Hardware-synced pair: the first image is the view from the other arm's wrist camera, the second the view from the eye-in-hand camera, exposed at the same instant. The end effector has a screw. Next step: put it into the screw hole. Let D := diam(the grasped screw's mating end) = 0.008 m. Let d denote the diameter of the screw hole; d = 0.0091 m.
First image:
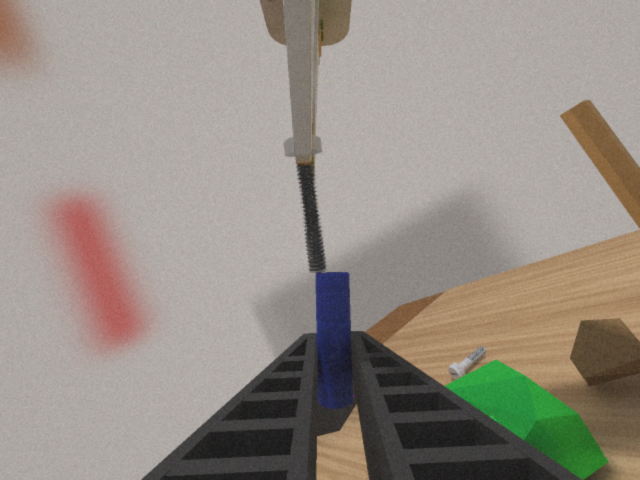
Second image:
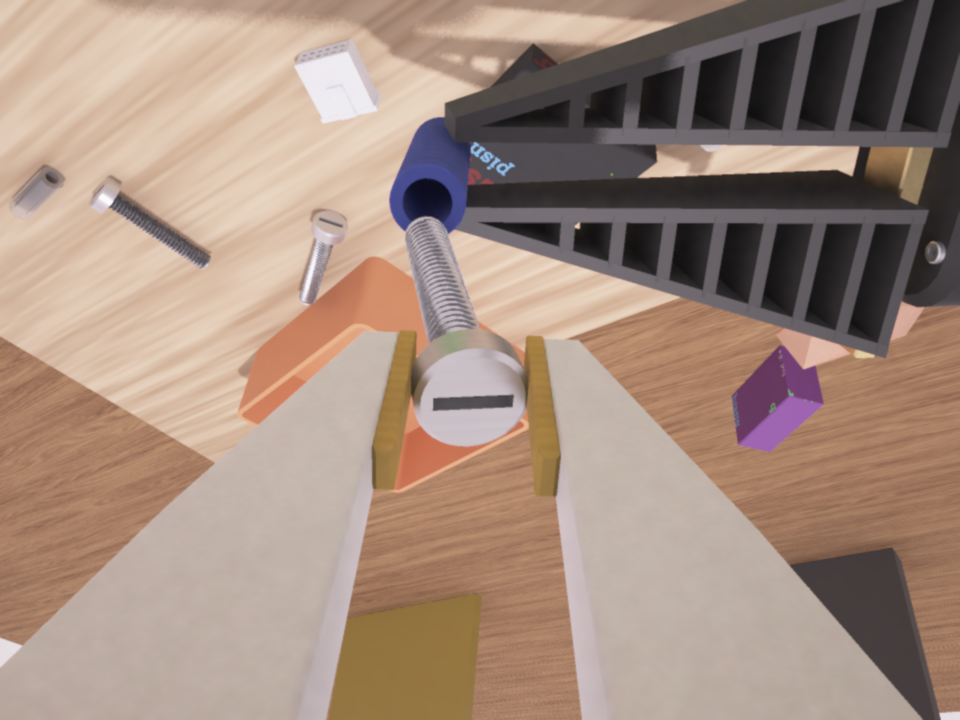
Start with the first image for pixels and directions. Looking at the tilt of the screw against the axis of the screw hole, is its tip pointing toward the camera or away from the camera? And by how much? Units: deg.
away, 10°

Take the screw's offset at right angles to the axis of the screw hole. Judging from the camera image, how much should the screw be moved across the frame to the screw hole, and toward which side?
5.8 mm toward the right

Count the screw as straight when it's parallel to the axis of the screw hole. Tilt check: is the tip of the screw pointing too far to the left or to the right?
right
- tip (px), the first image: (318, 270)
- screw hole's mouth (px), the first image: (332, 272)
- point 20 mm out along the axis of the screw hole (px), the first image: (331, 224)
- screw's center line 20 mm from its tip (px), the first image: (312, 222)
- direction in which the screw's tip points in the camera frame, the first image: [0.12, 0.99, 0.07]
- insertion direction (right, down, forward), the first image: [0.02, 0.99, -0.11]
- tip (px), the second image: (425, 235)
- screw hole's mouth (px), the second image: (427, 203)
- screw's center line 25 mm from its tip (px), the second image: (443, 298)
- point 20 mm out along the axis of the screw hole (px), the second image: (418, 236)
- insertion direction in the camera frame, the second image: [0.01, -0.45, 0.90]
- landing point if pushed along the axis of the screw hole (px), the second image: (426, 234)
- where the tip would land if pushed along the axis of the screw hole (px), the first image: (318, 273)
